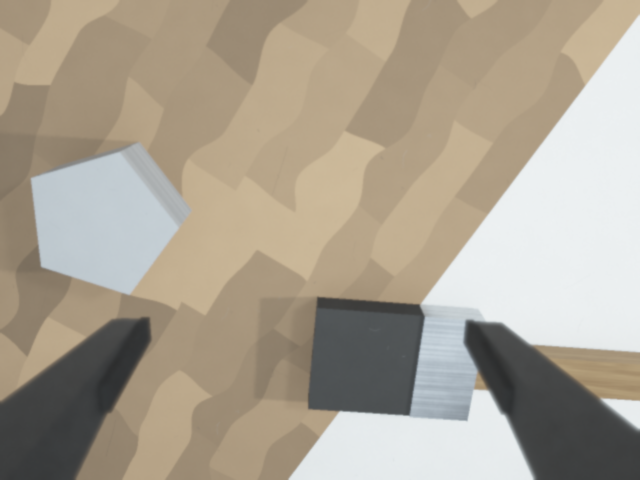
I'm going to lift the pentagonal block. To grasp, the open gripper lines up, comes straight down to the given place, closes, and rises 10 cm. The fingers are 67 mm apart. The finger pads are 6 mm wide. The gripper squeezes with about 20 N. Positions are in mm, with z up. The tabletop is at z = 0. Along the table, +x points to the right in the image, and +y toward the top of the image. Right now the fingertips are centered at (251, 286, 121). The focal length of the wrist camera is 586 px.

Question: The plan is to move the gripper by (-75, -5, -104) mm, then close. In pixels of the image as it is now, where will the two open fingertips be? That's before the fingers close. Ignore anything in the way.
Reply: (25, 218) and (201, 221)

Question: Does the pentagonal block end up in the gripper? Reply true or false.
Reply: true

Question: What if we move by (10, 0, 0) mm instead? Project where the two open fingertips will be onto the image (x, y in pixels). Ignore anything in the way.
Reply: (198, 327) and (510, 330)

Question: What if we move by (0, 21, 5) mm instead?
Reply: (137, 239) and (480, 243)
